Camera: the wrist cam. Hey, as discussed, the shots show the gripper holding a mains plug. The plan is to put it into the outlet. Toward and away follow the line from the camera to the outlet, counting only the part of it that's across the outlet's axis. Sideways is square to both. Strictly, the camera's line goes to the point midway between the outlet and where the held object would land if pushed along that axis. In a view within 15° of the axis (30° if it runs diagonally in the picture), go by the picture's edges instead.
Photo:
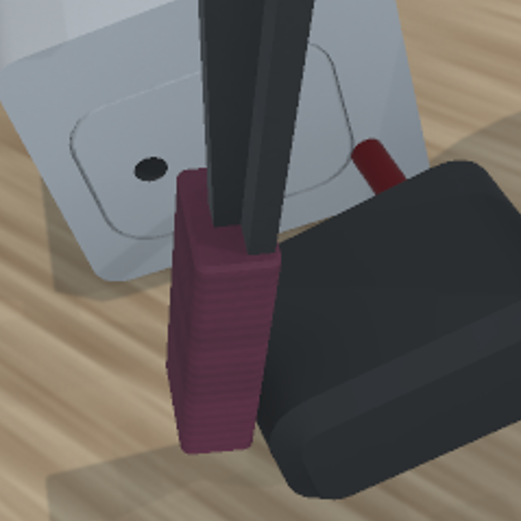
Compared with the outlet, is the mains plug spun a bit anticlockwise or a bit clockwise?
anticlockwise
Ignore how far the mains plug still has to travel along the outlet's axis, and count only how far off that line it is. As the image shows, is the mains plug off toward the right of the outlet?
Yes
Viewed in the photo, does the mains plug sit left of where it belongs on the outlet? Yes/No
No
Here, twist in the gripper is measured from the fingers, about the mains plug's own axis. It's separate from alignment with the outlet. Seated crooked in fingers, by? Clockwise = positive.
-22°
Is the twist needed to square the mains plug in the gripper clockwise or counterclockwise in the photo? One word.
clockwise
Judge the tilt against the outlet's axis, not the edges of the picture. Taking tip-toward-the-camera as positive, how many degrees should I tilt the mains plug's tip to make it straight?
7 degrees
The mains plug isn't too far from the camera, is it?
No, it isn't.
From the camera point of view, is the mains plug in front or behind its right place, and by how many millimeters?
In front, 3 mm
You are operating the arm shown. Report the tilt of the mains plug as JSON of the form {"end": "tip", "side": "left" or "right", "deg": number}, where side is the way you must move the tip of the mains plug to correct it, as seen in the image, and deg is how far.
{"end": "tip", "side": "right", "deg": 10}
